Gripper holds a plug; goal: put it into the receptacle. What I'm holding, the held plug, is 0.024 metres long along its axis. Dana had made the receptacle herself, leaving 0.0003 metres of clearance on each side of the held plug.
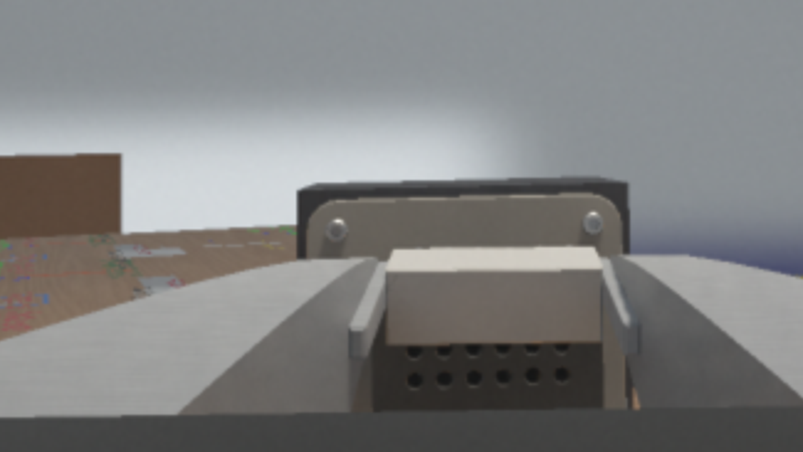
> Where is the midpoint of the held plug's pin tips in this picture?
(494, 267)
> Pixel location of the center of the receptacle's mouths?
(488, 363)
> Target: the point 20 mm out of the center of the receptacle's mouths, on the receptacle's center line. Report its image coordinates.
(497, 390)
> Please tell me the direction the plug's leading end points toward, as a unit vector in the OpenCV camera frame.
[-0.02, -0.08, 1.00]
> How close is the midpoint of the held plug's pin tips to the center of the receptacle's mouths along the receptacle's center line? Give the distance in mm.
Hard to tell when looking along the axis: roughly 0 to 9 mm. A look from the side would settle it.
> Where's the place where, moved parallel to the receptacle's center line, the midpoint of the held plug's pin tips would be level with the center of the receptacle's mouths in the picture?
(492, 263)
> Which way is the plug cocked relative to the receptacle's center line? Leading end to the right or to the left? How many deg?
Right, 4°
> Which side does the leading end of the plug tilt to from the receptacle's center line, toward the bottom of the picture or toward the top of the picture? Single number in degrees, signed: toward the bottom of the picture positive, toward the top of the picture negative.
-7
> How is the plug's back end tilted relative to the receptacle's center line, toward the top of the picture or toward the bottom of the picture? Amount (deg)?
Down, 7°
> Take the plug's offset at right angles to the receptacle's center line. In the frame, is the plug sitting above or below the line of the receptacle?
Above
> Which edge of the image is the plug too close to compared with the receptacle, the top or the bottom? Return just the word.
top
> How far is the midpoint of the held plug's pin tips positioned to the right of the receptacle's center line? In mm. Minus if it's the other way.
0.6
